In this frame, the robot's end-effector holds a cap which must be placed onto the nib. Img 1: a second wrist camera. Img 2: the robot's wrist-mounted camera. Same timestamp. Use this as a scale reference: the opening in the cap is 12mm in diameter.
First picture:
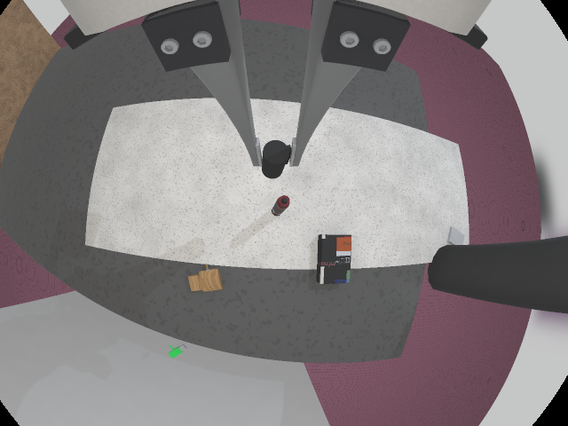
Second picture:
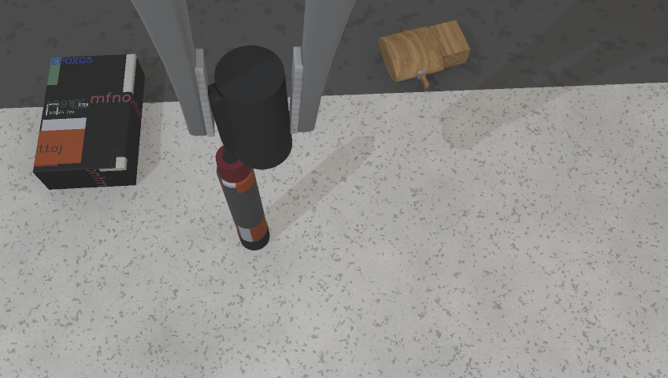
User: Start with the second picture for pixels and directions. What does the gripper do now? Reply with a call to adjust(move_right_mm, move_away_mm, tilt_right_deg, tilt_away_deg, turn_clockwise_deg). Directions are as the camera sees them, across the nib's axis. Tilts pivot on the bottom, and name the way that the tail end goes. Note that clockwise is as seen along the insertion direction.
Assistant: adjust(-9.8, 19.1, 0, 0, 0)
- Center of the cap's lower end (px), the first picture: (272, 168)
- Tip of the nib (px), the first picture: (285, 199)
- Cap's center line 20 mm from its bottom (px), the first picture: (274, 158)
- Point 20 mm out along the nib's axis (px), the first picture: (288, 195)
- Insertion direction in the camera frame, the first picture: [-0.09, 0.13, 0.99]
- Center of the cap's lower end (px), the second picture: (263, 144)
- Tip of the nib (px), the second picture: (228, 147)
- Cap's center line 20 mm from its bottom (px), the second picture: (254, 101)
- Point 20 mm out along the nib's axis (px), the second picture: (217, 113)
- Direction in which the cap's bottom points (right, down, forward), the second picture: [0.00, 0.43, 0.90]
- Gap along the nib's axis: 30.0 mm
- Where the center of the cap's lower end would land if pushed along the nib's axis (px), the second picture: (272, 193)
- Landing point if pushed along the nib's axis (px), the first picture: (269, 179)
